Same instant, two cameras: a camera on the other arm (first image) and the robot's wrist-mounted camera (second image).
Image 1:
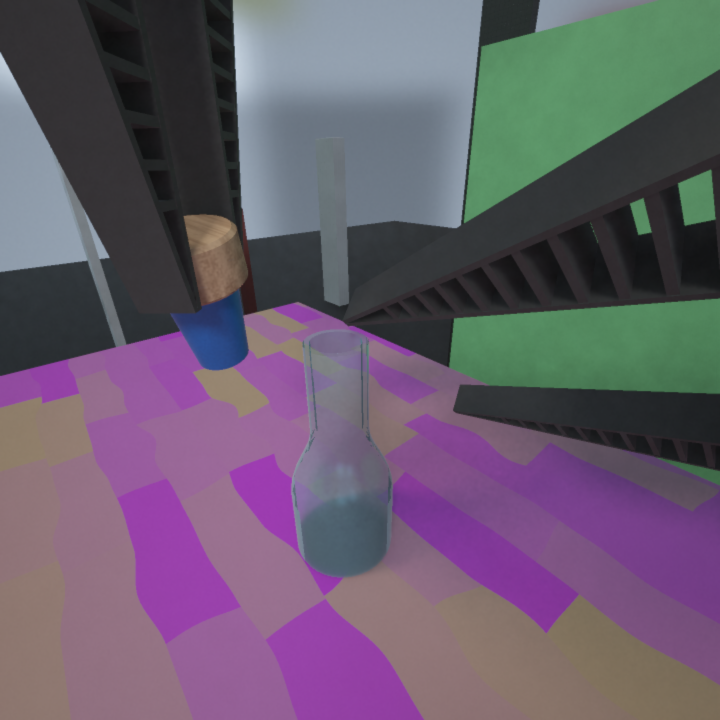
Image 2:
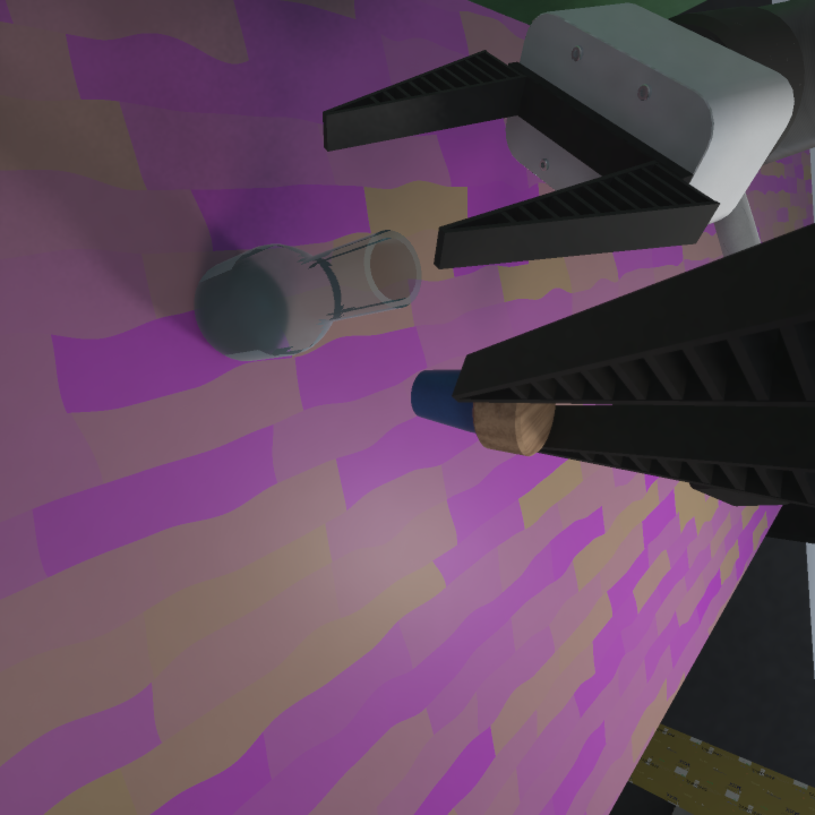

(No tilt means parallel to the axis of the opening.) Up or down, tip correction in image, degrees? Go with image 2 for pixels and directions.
Down 9°

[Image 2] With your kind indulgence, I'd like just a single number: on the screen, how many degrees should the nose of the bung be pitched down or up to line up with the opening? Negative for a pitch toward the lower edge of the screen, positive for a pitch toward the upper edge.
-9°

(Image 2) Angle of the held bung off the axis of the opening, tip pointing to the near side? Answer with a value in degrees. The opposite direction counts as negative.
9

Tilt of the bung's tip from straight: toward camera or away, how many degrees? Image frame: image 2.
Toward, 9°

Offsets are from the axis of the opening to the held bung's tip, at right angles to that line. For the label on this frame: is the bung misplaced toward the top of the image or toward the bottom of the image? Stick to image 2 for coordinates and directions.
Bottom

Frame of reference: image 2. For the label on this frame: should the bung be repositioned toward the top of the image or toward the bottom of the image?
Top

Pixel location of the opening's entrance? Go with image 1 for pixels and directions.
(335, 341)

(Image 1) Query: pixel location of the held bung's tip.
(224, 354)

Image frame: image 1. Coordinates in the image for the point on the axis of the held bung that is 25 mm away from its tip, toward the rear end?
(196, 276)

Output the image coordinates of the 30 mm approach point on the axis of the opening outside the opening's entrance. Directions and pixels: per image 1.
(331, 253)

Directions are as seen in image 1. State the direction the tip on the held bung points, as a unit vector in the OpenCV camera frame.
[0.05, 0.77, 0.64]

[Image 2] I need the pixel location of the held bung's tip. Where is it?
(424, 393)

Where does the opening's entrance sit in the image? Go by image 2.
(394, 269)

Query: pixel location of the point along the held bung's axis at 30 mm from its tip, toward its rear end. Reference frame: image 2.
(517, 406)

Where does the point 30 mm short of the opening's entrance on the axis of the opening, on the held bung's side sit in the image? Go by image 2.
(472, 247)

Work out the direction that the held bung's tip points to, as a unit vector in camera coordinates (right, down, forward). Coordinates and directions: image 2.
[-0.82, -0.13, 0.56]

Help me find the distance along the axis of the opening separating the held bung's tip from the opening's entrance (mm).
6.0 mm

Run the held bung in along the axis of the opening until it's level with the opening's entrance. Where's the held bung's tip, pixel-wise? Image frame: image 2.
(410, 394)

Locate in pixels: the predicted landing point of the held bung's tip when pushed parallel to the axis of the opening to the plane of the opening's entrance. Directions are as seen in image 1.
(227, 372)
